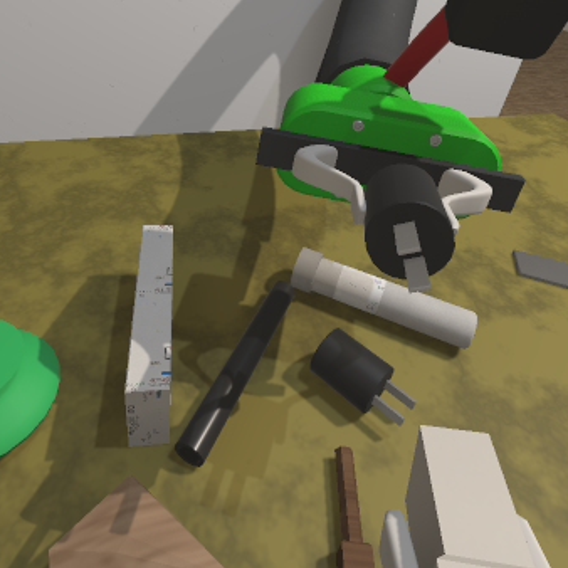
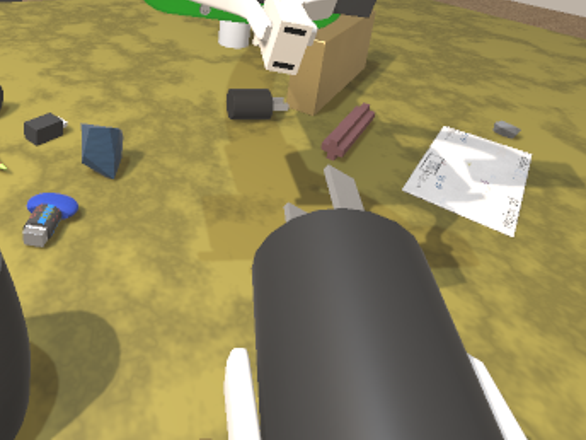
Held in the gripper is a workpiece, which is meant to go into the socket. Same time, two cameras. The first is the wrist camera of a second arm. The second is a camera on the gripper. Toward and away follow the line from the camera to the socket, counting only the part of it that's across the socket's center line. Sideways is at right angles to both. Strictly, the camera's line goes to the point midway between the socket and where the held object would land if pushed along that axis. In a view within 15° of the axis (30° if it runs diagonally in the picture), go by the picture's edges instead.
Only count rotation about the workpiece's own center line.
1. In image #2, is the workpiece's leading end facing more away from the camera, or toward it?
away
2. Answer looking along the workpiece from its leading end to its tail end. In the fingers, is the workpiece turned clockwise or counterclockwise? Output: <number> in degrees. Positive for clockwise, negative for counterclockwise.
-30
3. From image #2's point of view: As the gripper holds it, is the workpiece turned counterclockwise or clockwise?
clockwise
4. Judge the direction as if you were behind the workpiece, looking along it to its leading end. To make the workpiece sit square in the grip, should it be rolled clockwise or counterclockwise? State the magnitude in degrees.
counterclockwise, 30 deg
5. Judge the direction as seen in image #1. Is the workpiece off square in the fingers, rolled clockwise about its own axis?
no
